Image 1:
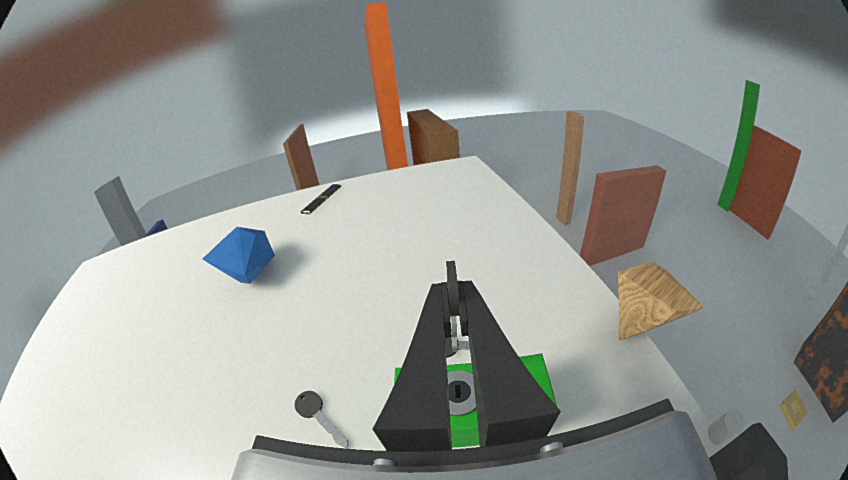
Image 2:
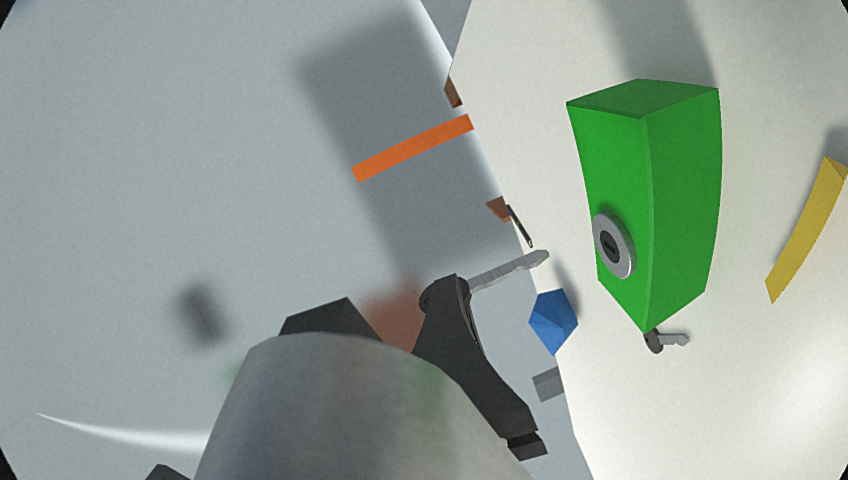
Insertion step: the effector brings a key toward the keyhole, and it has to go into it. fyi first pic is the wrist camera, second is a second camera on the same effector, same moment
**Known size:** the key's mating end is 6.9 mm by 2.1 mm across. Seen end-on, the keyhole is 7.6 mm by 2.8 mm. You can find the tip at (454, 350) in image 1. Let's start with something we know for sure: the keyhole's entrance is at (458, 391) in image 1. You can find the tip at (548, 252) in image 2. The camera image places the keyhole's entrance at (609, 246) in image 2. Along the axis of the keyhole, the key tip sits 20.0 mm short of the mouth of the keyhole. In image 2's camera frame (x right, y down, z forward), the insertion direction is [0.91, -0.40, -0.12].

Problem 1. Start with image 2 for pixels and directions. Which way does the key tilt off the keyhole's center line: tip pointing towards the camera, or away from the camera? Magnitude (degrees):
away, 1°
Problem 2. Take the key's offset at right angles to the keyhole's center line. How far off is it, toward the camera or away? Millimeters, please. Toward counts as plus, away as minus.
-9.4 mm
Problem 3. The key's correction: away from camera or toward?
Toward the camera.
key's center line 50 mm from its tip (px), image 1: (451, 272)
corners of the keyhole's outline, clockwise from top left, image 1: (454, 385), (460, 384), (461, 397), (455, 398)
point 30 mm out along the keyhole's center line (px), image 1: (456, 361)
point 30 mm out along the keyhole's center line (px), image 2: (536, 283)
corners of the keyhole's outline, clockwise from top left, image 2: (603, 238), (615, 249), (615, 255), (604, 244)
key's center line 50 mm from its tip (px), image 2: (425, 305)
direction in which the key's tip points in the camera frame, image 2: [0.91, -0.39, -0.10]
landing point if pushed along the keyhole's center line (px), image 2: (591, 231)
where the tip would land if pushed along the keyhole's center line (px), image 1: (456, 370)
